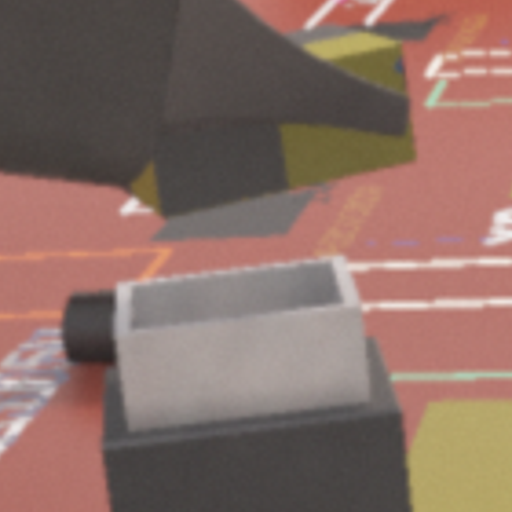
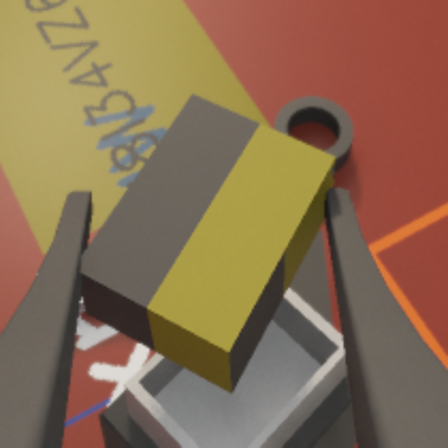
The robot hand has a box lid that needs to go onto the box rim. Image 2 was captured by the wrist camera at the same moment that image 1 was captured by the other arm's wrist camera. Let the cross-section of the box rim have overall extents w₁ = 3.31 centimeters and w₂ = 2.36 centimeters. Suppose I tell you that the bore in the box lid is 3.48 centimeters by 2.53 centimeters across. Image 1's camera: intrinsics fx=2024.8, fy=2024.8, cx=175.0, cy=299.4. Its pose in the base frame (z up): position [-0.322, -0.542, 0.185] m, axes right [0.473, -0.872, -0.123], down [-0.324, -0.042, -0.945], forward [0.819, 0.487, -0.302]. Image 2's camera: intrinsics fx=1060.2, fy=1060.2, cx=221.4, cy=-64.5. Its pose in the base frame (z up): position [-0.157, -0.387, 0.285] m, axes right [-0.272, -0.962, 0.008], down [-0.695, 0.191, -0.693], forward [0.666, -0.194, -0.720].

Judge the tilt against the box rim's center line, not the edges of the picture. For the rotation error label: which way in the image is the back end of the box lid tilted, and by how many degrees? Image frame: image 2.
Left, 2°

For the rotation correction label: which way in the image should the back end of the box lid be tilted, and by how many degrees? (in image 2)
Right, 2°

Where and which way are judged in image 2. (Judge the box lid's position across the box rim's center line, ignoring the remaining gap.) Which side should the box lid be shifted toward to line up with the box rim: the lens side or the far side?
the lens side

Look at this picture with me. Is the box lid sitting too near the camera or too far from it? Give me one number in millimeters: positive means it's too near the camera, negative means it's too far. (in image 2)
-13 mm

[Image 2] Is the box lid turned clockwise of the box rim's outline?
No.

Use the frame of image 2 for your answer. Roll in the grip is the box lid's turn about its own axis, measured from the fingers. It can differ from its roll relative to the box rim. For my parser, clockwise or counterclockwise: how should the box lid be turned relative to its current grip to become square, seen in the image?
counterclockwise
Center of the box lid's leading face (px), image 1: (259, 173)
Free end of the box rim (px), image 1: (234, 294)
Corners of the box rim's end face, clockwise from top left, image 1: (117, 283), (344, 255), (361, 305), (115, 335)
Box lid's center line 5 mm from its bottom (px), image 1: (254, 139)
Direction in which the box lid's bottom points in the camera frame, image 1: [0.16, 0.95, 0.28]
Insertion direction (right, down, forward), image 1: [0.12, 0.95, 0.30]
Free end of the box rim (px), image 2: (240, 364)
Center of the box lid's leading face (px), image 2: (213, 259)
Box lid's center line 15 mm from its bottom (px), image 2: (209, 216)
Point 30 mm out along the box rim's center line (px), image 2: (243, 286)
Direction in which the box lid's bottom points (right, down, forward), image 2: [0.03, 0.69, 0.72]
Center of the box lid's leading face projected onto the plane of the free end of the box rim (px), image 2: (212, 294)
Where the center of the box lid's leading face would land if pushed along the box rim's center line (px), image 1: (269, 263)
